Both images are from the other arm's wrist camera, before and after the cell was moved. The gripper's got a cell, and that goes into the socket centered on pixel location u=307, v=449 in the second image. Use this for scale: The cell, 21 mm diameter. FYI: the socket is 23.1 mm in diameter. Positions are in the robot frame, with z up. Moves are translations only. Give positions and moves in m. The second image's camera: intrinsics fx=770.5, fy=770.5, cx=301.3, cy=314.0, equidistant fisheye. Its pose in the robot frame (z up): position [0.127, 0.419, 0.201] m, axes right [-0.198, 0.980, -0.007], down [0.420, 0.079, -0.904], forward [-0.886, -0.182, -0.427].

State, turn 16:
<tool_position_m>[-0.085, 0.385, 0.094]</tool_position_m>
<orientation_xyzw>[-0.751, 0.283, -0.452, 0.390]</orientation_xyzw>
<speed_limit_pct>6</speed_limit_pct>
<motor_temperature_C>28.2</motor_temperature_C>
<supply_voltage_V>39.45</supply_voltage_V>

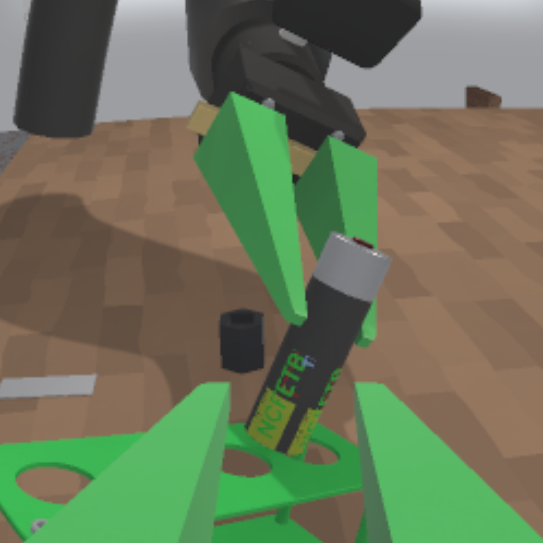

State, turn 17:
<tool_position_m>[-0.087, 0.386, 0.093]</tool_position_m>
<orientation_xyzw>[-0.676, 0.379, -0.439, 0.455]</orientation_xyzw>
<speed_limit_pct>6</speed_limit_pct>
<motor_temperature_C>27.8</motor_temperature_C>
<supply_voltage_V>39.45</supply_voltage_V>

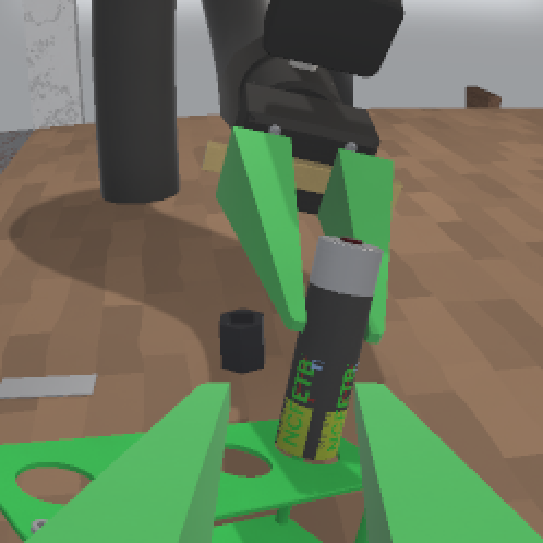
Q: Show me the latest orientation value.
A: [-0.676, 0.379, -0.439, 0.455]

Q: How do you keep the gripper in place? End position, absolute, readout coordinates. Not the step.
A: [-0.087, 0.386, 0.093]

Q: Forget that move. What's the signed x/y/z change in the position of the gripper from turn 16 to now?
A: [-0.002, 0.001, -0.001]
